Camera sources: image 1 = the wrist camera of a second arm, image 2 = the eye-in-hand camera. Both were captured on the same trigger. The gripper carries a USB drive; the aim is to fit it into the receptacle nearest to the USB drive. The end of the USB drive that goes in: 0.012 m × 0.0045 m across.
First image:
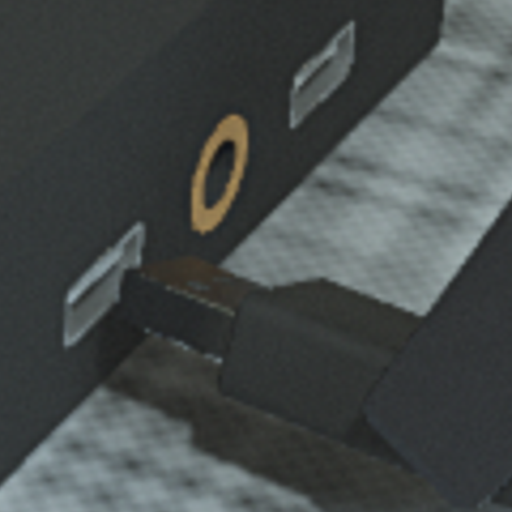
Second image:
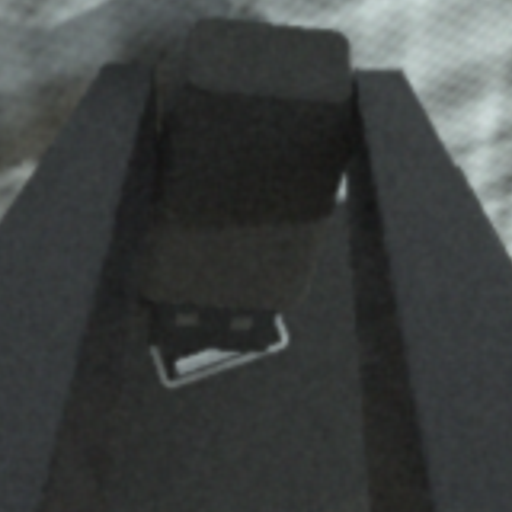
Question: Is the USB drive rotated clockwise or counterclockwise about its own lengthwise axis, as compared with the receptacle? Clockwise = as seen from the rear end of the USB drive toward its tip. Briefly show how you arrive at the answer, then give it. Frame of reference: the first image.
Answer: Across its tip, its midline runs from [144, 310] to [157, 261]
Matched to the receptacle, that would run from [149, 307] to [151, 263]
So it's rolled about 22° clockwise
So: clockwise
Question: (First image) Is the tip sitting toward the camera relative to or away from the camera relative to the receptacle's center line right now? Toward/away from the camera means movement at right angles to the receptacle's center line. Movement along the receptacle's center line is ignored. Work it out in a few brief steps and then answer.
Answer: The first image: tip at [150, 285], receptacle at [103, 284]
The second image: tip at [208, 330], receptacle at [219, 340]
Let g be the gap along the axis, d the offset away from the first image's camera, and s the offset downward in the first image
s ≈ -1.2 mm
In the first image it looks 3.9 mm out along the axis: 0.93 g + 0.38 d = 3.9
In the second image it looks -1.1 mm across the axis (right is positive): -0.97 d + 0.24 s = -1.1
Solving: g = 3.9 mm, d = 0.8 mm
So: away
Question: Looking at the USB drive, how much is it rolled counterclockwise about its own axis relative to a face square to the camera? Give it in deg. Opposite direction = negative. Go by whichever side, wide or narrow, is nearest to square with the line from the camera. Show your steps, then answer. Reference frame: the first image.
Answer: Across its tip, its midline runs from [144, 310] to [157, 261]
Square to the camera, that would run from [140, 309] to [160, 261]
So it's rolled about 16° counterclockwise
So: 16
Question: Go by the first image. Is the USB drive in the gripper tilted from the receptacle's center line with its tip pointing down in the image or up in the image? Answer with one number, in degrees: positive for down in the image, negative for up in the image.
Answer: -3
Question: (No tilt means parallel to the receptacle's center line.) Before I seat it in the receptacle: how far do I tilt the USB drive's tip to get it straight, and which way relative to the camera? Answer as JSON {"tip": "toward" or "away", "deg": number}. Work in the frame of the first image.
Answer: {"tip": "toward", "deg": 5}
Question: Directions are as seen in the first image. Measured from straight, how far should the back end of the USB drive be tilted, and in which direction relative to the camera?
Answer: 5°, away from the camera
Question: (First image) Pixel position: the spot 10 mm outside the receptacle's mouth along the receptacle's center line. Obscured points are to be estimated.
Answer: [206, 319]
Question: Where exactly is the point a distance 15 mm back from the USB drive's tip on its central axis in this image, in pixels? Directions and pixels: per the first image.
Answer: [299, 345]
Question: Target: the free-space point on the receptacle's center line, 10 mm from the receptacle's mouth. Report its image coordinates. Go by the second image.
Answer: [222, 290]
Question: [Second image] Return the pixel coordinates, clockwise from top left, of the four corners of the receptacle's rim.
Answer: [154, 339], [267, 300], [283, 341], [168, 383]
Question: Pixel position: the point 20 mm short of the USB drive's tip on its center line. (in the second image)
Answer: [235, 216]
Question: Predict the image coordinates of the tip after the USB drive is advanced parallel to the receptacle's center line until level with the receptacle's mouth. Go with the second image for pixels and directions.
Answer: [207, 349]
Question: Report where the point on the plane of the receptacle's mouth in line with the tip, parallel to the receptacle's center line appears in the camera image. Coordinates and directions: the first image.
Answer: [111, 272]
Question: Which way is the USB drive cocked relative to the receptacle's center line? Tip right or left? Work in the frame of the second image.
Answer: left
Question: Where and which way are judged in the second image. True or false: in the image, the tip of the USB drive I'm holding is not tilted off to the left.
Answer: False
